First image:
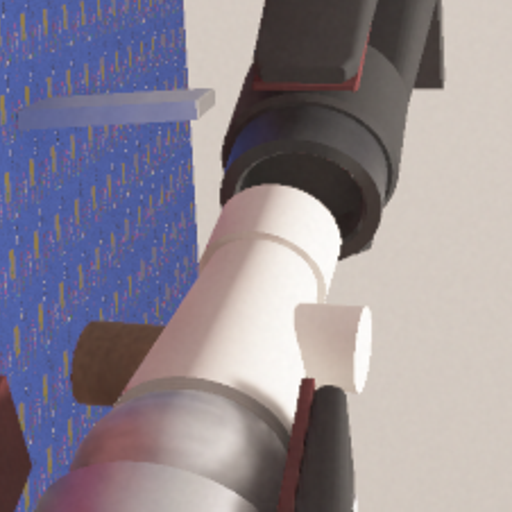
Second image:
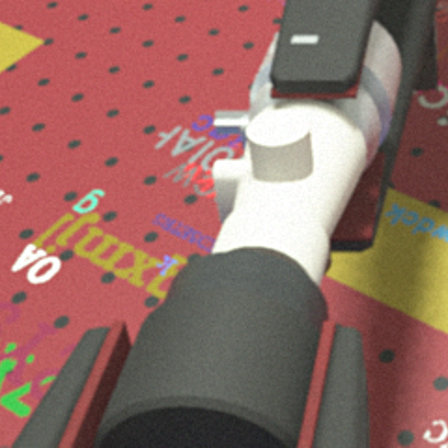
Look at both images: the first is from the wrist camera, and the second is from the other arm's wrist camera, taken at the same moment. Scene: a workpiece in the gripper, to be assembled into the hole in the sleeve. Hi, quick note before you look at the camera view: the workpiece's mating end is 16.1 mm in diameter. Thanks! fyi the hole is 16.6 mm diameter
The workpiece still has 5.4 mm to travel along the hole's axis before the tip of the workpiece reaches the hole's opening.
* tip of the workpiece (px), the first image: [280, 231]
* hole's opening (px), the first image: [300, 204]
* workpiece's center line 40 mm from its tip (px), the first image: [182, 498]
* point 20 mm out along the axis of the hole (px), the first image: [273, 316]
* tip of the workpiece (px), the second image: [259, 288]
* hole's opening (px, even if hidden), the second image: [248, 309]
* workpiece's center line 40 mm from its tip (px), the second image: [314, 128]
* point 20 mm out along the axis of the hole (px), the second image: [278, 207]
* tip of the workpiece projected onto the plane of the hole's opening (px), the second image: [251, 318]
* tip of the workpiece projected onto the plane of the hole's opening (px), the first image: [287, 203]
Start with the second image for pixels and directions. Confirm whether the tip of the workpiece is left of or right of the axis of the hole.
right
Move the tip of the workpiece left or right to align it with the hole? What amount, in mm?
left, 0.7 mm
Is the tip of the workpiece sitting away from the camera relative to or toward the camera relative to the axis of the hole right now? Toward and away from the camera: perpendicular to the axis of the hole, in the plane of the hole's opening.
away
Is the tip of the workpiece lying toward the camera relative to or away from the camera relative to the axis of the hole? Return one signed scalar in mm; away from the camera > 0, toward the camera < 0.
1.6
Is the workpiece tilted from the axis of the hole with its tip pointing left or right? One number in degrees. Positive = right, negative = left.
-2
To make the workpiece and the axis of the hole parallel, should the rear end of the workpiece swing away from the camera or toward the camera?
toward
